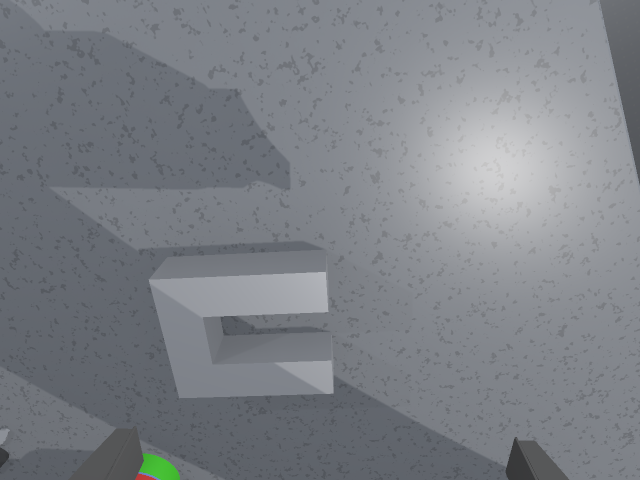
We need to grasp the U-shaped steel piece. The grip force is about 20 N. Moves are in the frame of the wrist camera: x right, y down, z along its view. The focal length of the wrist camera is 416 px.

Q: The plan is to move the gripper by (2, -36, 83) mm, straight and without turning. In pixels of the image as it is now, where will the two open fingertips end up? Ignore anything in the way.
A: (224, 274) and (430, 278)

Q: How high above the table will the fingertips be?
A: 52 mm

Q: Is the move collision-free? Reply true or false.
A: true

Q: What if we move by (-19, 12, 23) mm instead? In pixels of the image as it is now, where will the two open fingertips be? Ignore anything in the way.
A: (110, 447) and (412, 456)

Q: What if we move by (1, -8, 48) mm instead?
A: (200, 359) and (453, 366)

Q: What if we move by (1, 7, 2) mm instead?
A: (147, 466) and (511, 478)

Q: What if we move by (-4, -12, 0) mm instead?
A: (125, 397) and (494, 408)

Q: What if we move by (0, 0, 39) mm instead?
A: (188, 388) and (457, 396)

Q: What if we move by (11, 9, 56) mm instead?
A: (230, 396) and (471, 402)

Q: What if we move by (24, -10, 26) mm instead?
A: (251, 372) and (548, 380)
